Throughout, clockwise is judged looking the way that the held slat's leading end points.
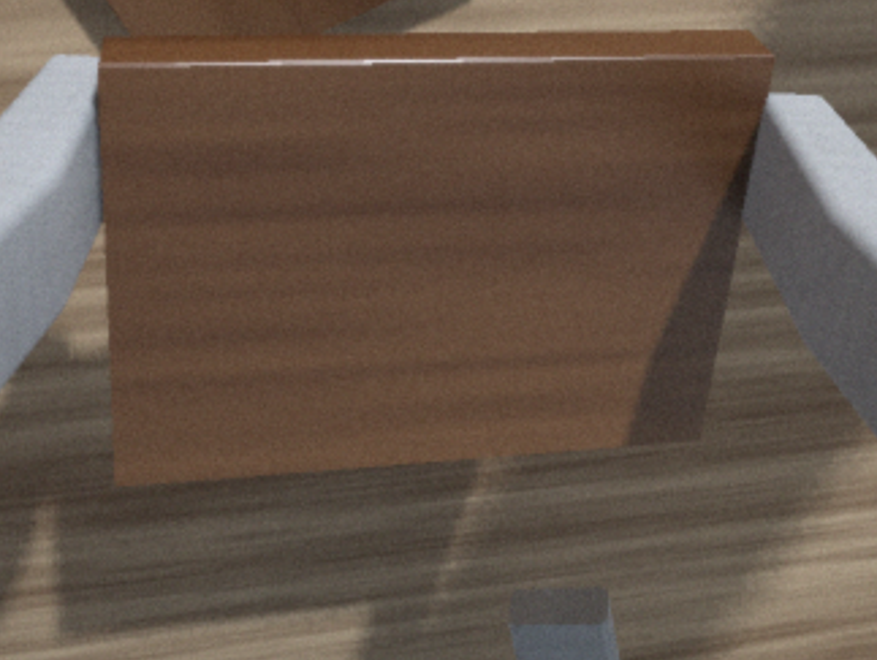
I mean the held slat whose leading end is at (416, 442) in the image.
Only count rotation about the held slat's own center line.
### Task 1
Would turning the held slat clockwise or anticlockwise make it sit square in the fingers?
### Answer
clockwise
